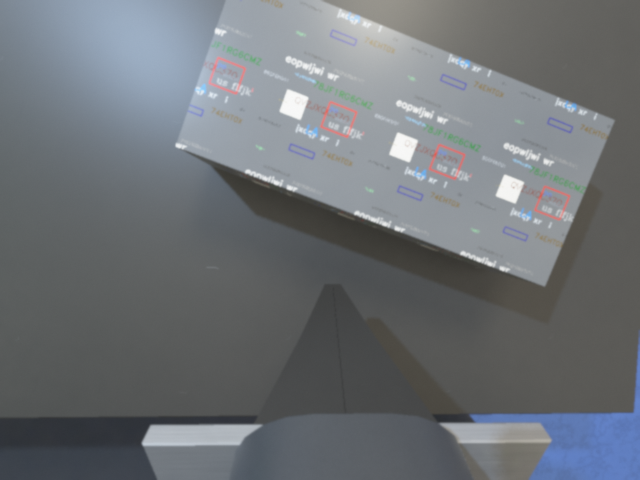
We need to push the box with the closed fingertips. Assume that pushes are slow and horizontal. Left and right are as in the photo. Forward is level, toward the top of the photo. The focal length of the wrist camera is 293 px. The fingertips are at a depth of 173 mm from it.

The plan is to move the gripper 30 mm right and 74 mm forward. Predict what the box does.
It slides along with almost no turn.
